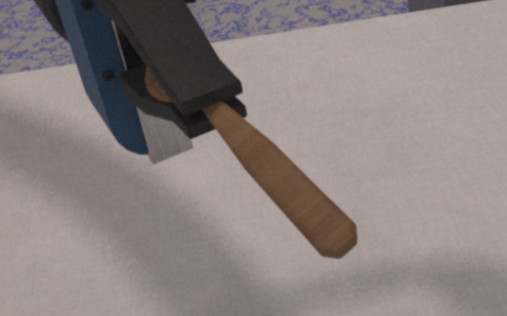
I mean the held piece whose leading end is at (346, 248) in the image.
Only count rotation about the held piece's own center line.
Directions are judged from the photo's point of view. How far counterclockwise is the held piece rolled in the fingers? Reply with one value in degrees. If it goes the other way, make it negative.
22.4
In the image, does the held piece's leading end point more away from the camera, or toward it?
toward
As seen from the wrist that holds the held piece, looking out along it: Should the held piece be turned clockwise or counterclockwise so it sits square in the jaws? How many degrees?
counterclockwise, 22.4°
